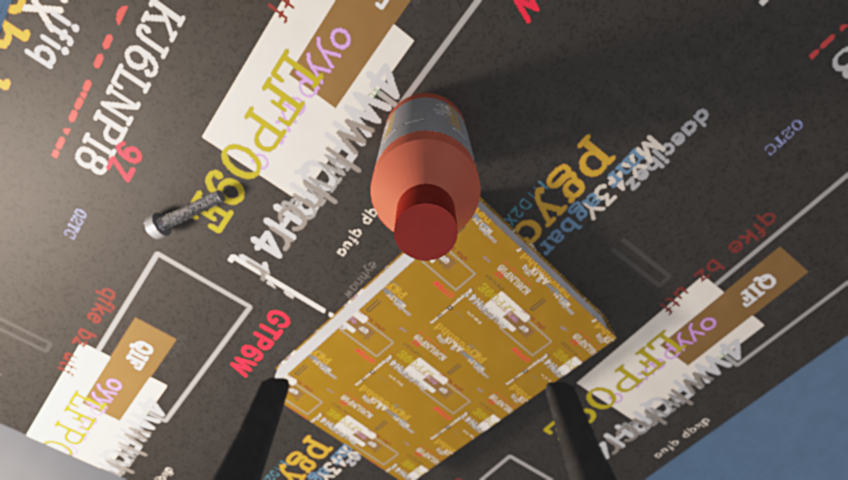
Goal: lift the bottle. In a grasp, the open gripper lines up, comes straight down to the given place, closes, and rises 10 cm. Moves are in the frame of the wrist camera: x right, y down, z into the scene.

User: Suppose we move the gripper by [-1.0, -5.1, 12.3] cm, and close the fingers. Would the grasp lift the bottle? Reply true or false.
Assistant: true

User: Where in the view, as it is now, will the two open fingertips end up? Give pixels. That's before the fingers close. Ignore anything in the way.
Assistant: [335, 206] and [466, 208]

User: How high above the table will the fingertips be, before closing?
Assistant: 13.1 cm

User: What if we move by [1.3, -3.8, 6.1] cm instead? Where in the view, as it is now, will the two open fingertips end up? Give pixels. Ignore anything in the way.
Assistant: [369, 231] and [544, 234]
